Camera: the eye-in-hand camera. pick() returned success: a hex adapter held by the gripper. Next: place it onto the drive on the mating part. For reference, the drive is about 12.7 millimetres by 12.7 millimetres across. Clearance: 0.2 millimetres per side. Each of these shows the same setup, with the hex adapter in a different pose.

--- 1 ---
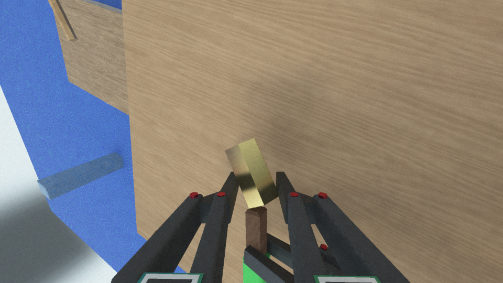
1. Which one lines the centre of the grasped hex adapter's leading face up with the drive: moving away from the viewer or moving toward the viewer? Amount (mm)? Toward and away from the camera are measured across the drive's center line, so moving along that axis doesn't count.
away, 2.4 mm

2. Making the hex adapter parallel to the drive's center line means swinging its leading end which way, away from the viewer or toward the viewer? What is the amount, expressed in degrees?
away, 13°

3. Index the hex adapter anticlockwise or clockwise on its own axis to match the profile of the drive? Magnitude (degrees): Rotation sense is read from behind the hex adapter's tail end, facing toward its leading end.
clockwise, 29°
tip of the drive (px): (256,208)
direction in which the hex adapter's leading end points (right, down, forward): [0.40, 0.92, -0.06]

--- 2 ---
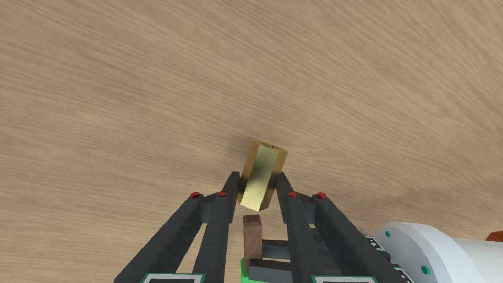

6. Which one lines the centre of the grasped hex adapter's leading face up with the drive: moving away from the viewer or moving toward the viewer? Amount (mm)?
toward, 7.0 mm

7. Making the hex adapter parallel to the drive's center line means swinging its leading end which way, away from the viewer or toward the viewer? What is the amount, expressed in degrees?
away, 3°

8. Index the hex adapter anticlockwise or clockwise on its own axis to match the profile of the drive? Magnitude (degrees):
clockwise, 15°
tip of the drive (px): (252,218)
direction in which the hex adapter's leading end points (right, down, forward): [-0.30, 0.94, 0.15]

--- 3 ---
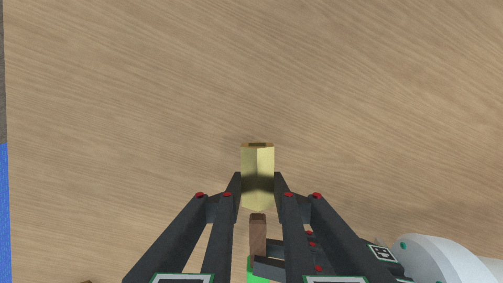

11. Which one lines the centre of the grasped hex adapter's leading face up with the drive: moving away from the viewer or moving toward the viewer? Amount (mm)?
0.0 mm

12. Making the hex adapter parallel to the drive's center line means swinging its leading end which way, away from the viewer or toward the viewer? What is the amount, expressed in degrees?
0°

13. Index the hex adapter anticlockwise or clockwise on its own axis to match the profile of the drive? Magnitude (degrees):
0°
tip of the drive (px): (257,216)
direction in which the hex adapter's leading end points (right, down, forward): [0.01, 0.98, 0.18]

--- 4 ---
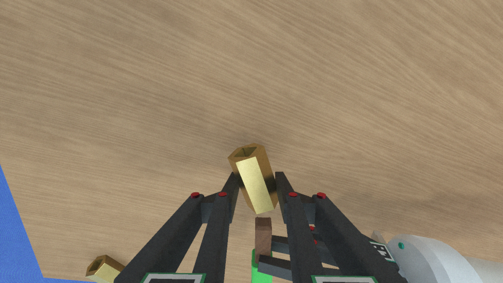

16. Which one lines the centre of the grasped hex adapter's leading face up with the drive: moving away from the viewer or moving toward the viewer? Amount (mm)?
toward, 6.1 mm

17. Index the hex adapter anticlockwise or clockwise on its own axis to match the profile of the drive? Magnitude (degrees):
anticlockwise, 26°
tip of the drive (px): (263,221)
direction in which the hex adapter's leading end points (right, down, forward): [0.31, 0.88, 0.35]

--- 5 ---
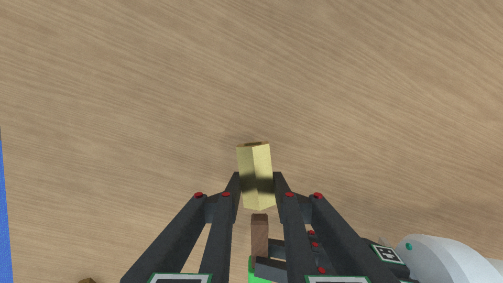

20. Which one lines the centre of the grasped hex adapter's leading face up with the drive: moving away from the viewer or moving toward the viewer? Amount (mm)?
toward, 3.2 mm

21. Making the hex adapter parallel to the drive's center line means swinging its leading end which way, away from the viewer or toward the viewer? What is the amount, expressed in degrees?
away, 4°

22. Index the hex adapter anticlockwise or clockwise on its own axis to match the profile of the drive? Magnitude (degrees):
0°
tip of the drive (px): (259,217)
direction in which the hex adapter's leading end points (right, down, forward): [0.12, 0.98, 0.13]
